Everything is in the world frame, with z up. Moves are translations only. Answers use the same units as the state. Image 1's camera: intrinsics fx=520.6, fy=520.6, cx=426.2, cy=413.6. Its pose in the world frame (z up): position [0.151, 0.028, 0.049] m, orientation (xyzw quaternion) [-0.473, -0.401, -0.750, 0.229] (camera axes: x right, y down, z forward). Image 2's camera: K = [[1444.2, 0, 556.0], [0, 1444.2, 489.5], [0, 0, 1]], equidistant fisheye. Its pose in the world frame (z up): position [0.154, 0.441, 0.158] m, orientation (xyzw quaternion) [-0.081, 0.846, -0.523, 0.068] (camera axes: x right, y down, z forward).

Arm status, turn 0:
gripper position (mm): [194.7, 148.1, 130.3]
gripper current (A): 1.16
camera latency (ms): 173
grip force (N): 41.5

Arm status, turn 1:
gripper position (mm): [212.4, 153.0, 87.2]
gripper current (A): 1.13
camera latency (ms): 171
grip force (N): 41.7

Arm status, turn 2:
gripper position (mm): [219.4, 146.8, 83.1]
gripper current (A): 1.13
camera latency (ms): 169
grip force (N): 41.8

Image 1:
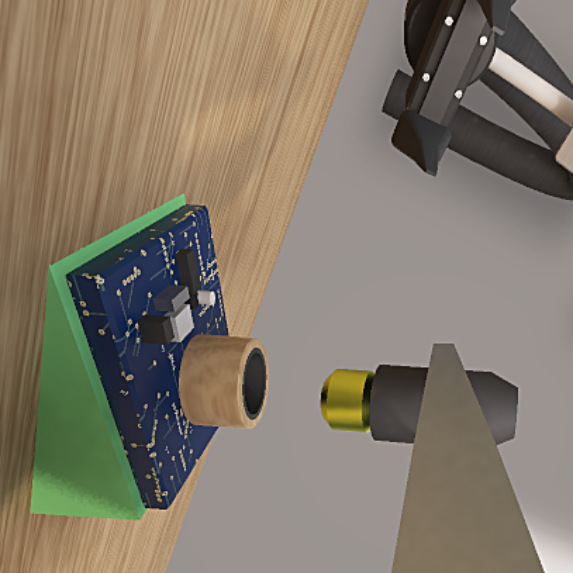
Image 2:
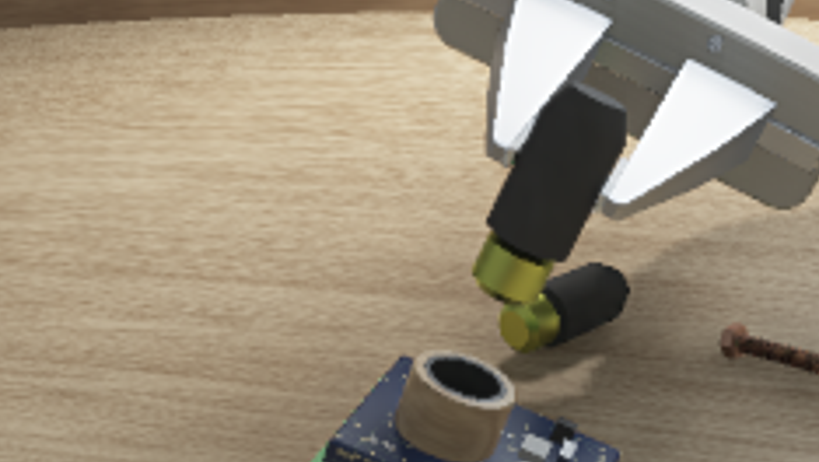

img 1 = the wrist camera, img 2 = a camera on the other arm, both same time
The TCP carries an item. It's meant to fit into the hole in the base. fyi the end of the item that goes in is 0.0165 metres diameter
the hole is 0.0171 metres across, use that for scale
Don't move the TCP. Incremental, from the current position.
[0.0, 0.0, 0.0]

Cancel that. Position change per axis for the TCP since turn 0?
[24.7, -1.3, -47.2]
